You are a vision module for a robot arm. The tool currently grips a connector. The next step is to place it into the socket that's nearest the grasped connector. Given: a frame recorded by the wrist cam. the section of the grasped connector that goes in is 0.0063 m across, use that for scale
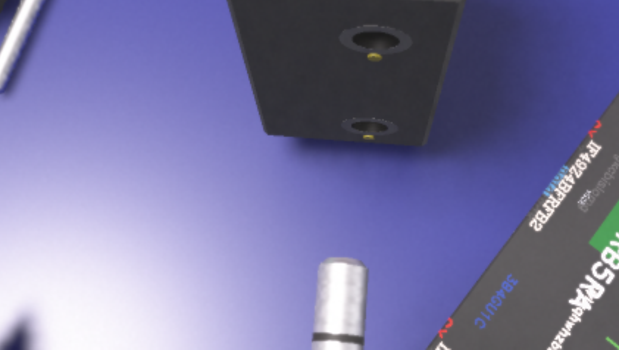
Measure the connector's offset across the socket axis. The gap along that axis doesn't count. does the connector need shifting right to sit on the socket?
yes

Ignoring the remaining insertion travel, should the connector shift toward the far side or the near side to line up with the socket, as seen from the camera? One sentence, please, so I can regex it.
It should shift toward the far side.

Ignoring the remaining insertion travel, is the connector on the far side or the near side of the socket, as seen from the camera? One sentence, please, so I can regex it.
It is on the near side.

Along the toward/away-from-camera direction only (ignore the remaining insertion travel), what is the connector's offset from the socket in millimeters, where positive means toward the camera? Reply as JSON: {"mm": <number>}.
{"mm": 1.4}
